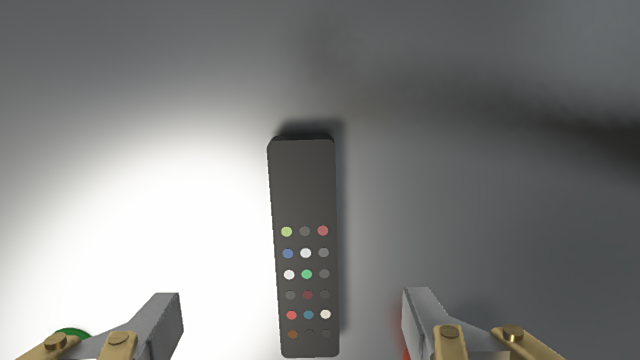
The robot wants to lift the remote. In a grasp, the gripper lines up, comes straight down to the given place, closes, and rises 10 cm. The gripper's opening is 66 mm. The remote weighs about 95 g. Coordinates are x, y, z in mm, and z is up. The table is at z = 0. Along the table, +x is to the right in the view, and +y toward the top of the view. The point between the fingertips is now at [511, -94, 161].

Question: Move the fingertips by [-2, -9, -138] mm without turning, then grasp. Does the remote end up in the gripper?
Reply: No.

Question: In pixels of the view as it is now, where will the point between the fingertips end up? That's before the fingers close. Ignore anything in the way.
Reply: [303, 191]

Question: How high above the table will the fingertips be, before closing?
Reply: 23 mm

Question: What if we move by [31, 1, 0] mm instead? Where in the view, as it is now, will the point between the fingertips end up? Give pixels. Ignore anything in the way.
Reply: [395, 305]

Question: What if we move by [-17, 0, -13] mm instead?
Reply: [242, 286]
